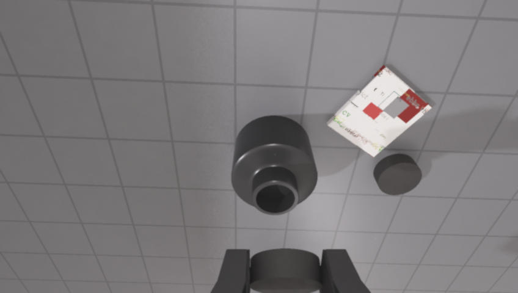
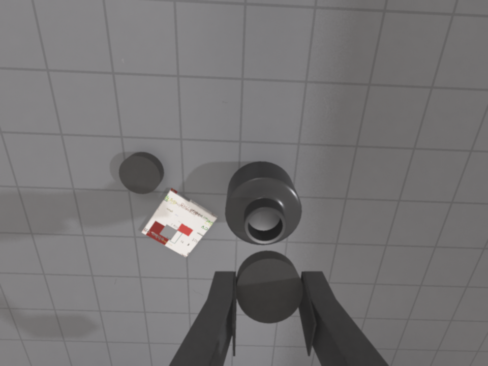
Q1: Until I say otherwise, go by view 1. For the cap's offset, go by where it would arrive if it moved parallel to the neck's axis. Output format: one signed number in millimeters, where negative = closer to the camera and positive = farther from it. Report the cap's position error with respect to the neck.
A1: -4.2

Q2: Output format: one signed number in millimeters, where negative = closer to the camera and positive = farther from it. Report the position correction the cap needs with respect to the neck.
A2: 4.2

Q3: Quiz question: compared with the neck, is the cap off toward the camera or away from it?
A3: Toward it

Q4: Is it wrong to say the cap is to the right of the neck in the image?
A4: No

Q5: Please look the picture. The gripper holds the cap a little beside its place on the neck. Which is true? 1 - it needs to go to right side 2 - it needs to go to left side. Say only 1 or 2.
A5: 2

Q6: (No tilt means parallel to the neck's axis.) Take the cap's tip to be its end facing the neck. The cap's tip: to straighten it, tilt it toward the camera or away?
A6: Away, by 18°.

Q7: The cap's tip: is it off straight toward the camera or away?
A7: Toward, by 18°.

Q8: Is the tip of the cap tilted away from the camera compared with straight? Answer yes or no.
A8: no
